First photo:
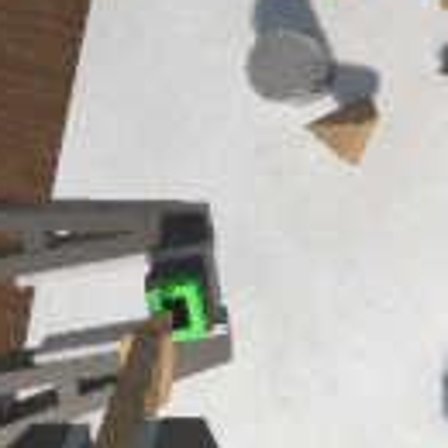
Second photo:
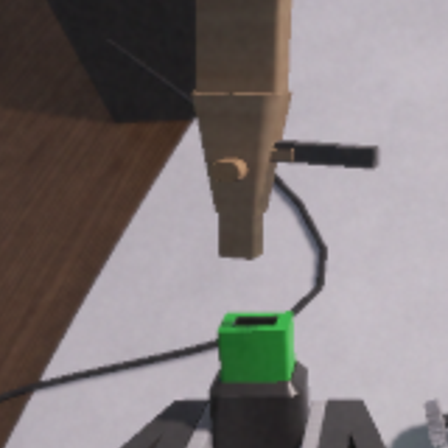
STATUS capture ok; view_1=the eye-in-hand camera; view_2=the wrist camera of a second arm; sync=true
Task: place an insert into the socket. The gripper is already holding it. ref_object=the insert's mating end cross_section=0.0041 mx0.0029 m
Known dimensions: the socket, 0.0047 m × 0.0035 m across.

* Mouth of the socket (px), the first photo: (176, 314)
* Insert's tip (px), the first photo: (160, 324)
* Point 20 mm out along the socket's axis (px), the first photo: (162, 354)
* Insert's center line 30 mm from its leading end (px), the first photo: (136, 407)
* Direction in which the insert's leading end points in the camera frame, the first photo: [0.02, -0.45, 0.89]
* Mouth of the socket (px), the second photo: (255, 321)
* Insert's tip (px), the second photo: (241, 255)
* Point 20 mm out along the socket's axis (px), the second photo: (247, 146)
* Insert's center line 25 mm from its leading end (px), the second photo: (243, 26)
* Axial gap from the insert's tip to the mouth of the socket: 8.1 mm
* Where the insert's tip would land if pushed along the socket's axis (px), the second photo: (245, 324)
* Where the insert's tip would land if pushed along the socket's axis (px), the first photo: (166, 309)
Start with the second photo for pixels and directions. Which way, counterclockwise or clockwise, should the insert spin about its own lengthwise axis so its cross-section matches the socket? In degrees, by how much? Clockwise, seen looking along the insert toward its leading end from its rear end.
Can't tell exactly from this view: somewhere between 1° clockwise and 28° counterclockwise. A closer look or another angle would help.
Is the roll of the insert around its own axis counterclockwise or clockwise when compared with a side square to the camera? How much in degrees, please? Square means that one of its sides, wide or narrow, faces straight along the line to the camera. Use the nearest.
Hard to tell from this view: somewhere between 38° clockwise and 3° clockwise. A closer look or another angle would help.
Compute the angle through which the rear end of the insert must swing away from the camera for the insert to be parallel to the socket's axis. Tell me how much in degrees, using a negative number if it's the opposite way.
1
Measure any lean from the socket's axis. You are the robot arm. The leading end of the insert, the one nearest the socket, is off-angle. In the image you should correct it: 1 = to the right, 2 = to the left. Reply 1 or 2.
1
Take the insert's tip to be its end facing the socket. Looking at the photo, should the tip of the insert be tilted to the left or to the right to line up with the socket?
To the right.
